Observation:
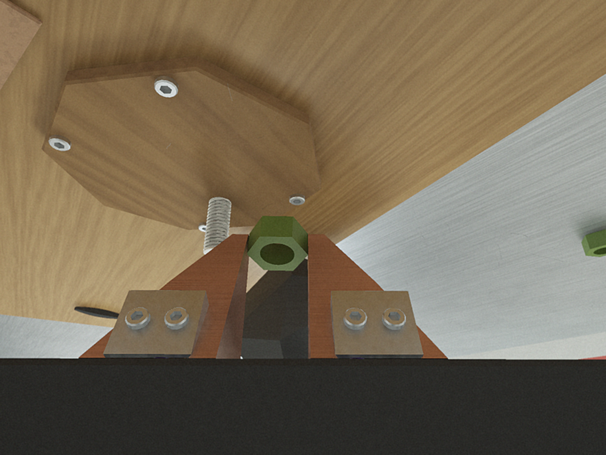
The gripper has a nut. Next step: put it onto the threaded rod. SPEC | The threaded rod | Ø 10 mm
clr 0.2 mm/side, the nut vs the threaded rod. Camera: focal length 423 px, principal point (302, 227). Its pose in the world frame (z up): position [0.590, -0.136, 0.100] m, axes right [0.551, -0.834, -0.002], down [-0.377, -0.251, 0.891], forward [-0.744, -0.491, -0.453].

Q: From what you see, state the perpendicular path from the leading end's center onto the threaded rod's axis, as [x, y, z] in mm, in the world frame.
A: [-51.5, 0.8, 0.0]

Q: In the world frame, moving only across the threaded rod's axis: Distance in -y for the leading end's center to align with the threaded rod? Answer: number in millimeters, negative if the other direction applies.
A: -0.8

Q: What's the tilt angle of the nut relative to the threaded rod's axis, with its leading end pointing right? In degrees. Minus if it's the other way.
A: 3.8

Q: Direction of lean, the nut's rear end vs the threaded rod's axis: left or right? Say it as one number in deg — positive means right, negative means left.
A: -3.8

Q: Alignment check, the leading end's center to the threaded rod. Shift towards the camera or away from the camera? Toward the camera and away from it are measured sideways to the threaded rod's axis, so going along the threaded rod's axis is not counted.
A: Away

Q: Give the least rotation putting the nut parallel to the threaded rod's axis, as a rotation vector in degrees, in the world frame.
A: [10, -12, 0]

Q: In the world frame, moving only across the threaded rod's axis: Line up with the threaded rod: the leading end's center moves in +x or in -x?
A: -x

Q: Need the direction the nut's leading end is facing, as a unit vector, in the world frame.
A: [-0.21, -0.17, -0.96]

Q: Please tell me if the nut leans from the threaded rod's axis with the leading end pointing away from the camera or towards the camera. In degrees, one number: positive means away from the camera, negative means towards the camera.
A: 15.1

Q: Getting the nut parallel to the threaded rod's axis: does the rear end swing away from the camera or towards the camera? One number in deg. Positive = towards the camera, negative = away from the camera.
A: -15.1
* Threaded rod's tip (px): (214, 253)
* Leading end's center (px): (279, 233)
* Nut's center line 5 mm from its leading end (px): (278, 245)
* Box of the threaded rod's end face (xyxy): [203, 248, 226, 257]
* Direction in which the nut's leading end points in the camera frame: [0.03, -0.74, 0.67]
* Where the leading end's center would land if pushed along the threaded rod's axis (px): (280, 201)
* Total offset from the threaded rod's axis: 51.5 mm
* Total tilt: 15.5°
